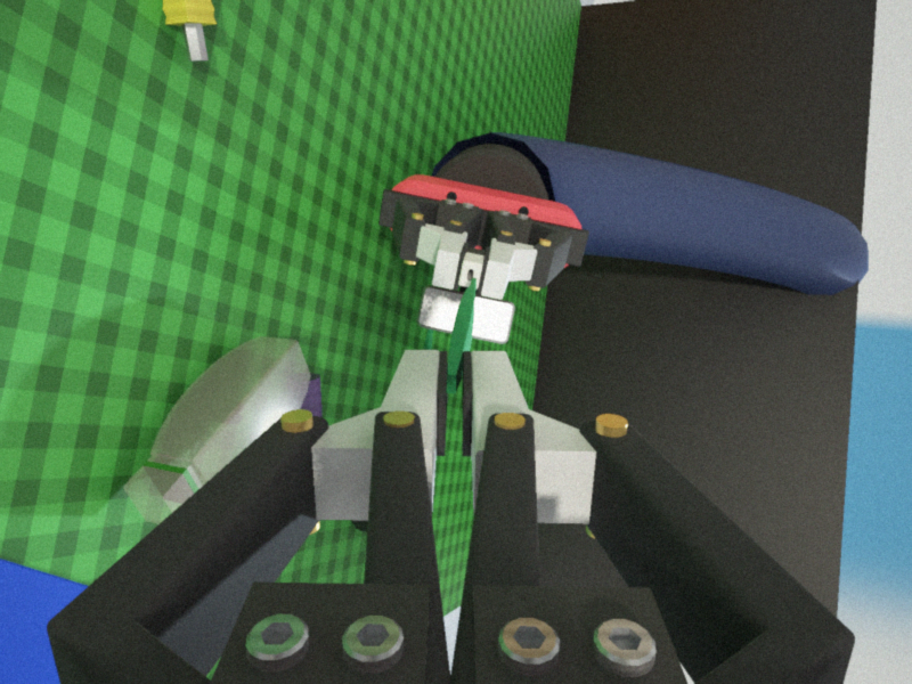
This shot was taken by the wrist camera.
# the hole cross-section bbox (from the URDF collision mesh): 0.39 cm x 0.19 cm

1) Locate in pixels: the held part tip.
(474, 282)
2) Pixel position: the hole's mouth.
(470, 275)
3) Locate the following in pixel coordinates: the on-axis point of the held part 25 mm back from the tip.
(469, 302)
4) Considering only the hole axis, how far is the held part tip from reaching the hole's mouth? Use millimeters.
Hard to tell from nearly end-on: roughly 5 to 27 mm. A look from the side would help.
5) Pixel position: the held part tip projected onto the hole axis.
(468, 281)
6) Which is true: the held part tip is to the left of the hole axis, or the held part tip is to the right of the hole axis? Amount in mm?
1.7 mm right
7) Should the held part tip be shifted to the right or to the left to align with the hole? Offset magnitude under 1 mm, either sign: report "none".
left
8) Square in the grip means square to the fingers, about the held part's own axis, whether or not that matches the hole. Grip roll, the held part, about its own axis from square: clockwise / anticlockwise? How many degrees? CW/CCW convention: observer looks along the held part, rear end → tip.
0°
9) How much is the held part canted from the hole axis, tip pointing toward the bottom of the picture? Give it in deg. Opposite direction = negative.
2
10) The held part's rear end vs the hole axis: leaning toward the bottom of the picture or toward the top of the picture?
up
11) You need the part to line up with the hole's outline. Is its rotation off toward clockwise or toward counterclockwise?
It's off toward counterclockwise.
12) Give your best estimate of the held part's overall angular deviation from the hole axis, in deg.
2
